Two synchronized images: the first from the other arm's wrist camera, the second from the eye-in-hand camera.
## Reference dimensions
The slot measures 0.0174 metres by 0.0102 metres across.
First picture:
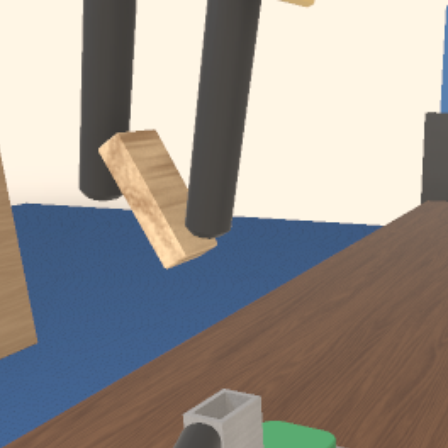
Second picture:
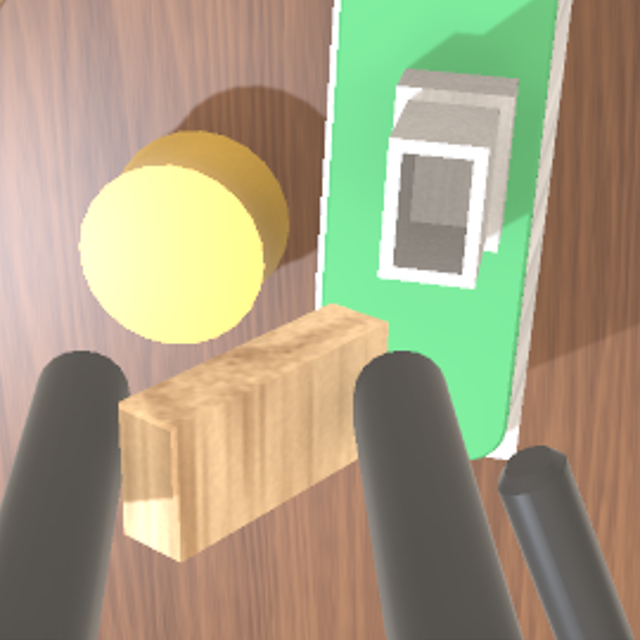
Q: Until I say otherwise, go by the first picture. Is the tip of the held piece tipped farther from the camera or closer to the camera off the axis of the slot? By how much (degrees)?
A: 17° closer
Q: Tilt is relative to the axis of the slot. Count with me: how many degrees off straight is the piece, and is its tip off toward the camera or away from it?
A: 17 degrees, toward the camera.
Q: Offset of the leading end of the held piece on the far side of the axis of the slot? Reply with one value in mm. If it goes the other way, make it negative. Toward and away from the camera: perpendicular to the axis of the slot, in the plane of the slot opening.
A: -1.6
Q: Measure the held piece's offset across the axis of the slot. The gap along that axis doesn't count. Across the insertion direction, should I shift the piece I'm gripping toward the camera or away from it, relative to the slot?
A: I should shift it away from the camera.
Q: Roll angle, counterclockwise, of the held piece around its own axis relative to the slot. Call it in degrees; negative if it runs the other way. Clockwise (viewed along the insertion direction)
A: 2
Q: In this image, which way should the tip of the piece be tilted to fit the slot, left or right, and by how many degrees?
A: Left, 25 degrees
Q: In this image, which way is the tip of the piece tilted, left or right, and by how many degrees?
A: Right, 25 degrees
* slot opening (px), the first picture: (222, 405)
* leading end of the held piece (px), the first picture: (192, 257)
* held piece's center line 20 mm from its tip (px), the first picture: (155, 190)
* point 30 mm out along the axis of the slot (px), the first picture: (215, 311)
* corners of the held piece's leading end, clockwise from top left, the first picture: (167, 268), (186, 257), (216, 245), (198, 256)
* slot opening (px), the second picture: (432, 214)
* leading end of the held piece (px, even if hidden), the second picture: (360, 371)
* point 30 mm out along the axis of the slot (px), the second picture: (406, 290)
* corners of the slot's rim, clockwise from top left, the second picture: (401, 152), (473, 160), (462, 274), (392, 266)
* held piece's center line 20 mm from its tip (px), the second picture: (245, 432)
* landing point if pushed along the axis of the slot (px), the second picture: (409, 240)
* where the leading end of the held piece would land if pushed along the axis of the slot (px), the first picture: (206, 408)
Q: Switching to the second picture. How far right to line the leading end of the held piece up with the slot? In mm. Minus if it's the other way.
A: 1.9
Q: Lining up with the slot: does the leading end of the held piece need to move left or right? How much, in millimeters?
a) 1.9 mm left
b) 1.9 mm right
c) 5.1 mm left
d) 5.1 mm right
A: b
